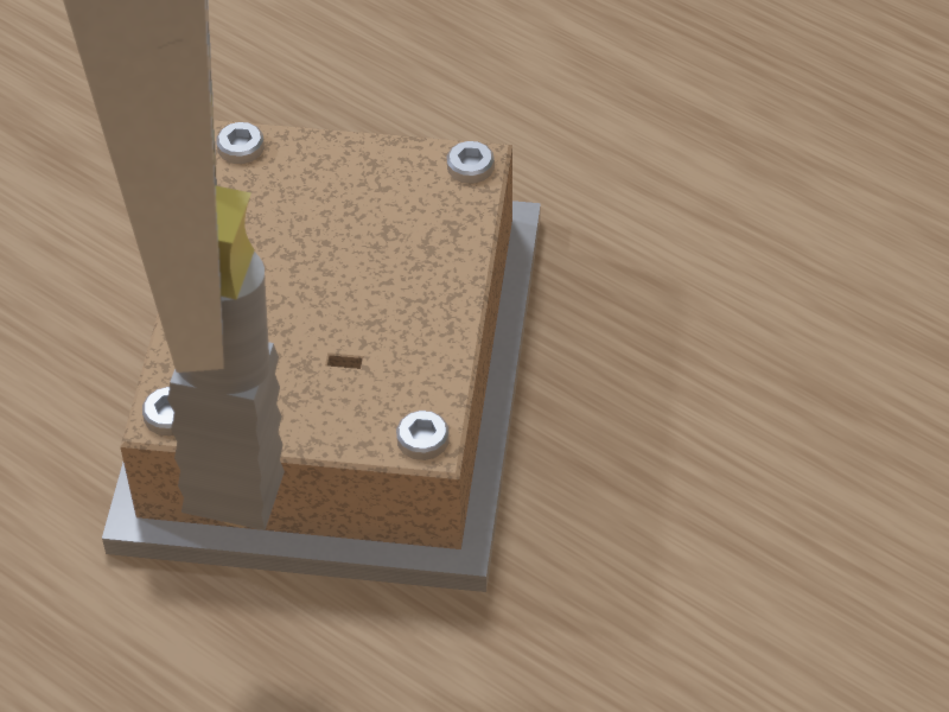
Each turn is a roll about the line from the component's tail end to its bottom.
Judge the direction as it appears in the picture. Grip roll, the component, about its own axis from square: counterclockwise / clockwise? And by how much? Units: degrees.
Clockwise, 18°

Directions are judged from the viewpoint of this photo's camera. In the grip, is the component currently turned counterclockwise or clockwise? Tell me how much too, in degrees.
Clockwise, 18°
